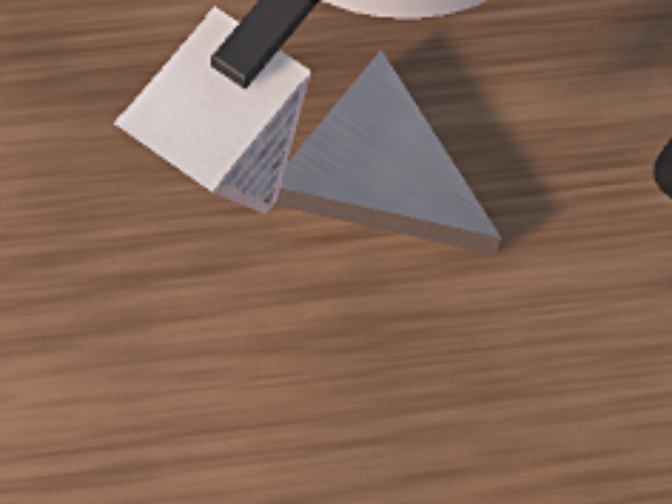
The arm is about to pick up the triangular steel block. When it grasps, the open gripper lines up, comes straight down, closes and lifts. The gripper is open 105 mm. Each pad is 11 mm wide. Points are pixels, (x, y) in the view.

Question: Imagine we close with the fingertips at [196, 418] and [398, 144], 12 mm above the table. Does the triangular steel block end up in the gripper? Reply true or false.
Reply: false
